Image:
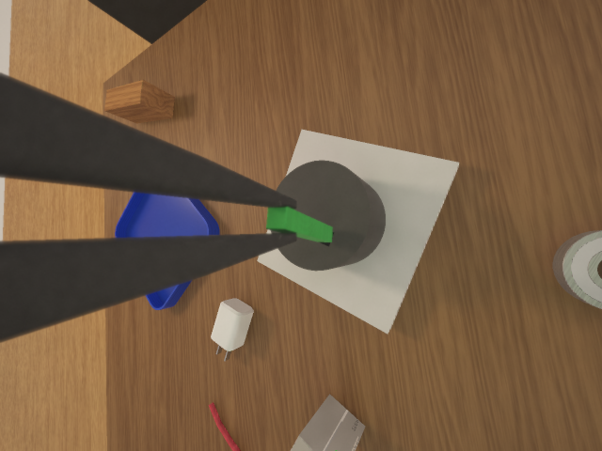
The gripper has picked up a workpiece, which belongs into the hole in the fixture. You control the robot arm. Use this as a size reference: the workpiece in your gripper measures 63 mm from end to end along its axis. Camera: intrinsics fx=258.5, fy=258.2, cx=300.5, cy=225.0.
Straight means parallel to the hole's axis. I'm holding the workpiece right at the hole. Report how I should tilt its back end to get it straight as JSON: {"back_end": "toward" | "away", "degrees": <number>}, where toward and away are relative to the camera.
{"back_end": "away", "degrees": 3}

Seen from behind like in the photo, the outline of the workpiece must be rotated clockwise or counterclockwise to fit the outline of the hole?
clockwise

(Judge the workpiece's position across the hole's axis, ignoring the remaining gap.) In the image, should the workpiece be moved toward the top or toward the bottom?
Bottom

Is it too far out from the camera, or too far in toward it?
Too far in toward the camera, 2.4 mm.

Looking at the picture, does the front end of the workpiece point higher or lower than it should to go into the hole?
lower

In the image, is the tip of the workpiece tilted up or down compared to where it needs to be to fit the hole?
down

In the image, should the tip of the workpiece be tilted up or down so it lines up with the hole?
up
